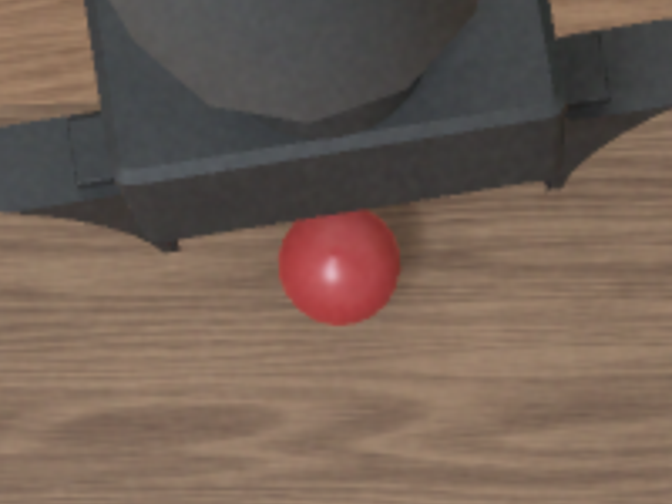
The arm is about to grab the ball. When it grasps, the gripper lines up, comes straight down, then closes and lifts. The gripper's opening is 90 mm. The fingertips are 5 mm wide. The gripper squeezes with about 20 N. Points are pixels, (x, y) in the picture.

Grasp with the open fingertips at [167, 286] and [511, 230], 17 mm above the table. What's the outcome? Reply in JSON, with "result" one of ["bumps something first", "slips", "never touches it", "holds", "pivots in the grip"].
{"result": "holds"}
